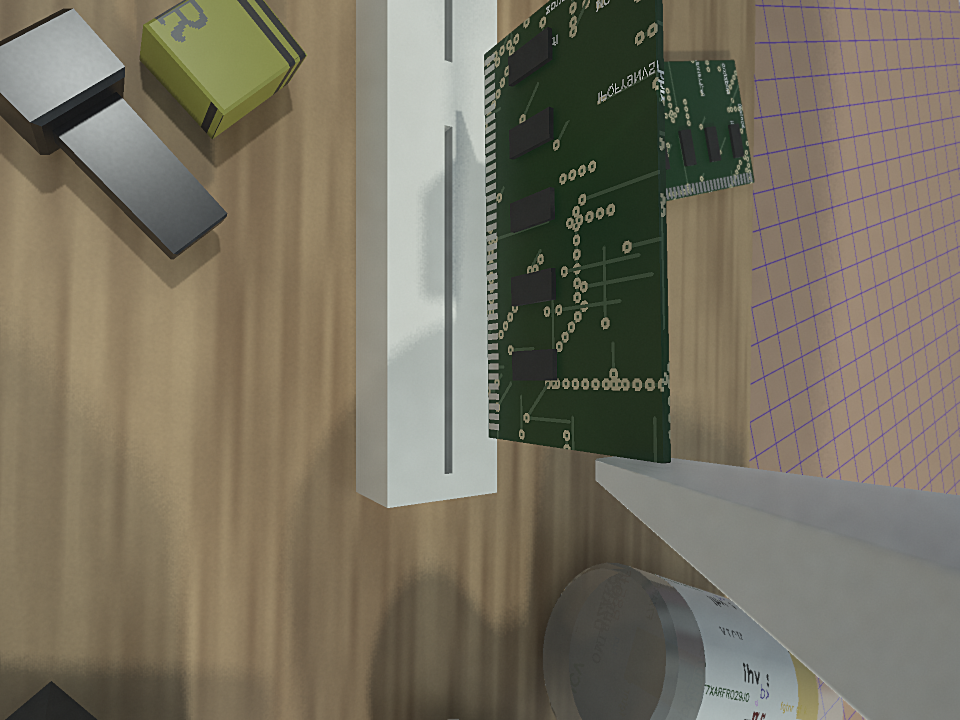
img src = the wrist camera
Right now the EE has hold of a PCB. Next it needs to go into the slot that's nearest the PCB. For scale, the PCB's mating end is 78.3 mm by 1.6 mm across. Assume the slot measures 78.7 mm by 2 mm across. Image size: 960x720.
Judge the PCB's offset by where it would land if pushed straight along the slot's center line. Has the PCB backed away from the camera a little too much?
Yes
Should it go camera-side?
Yes.
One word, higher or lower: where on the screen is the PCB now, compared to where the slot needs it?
higher
